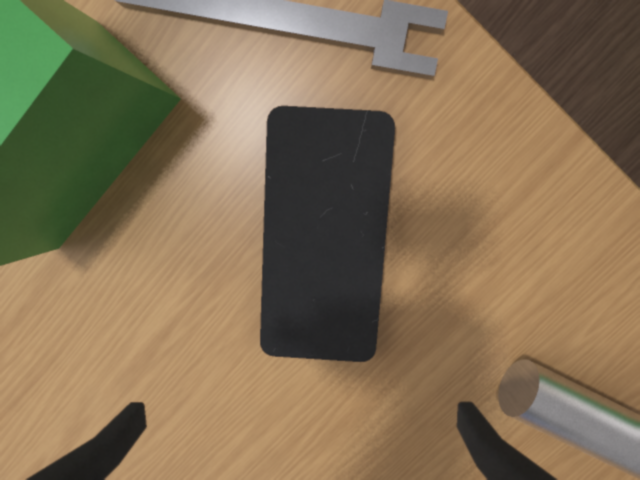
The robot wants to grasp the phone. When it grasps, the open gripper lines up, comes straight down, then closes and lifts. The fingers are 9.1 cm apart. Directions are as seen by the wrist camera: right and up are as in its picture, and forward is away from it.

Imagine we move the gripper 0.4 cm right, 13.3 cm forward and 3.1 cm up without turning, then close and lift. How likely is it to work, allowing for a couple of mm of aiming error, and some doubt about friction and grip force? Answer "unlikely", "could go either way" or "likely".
could go either way

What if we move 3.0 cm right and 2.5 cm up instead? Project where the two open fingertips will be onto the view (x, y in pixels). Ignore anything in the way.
(248, 331) and (562, 329)

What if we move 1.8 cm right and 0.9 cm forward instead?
(214, 403) and (505, 403)

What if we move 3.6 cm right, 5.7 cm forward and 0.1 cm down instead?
(284, 361) and (494, 360)

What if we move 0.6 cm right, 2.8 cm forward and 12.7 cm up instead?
(194, 35) and (446, 28)
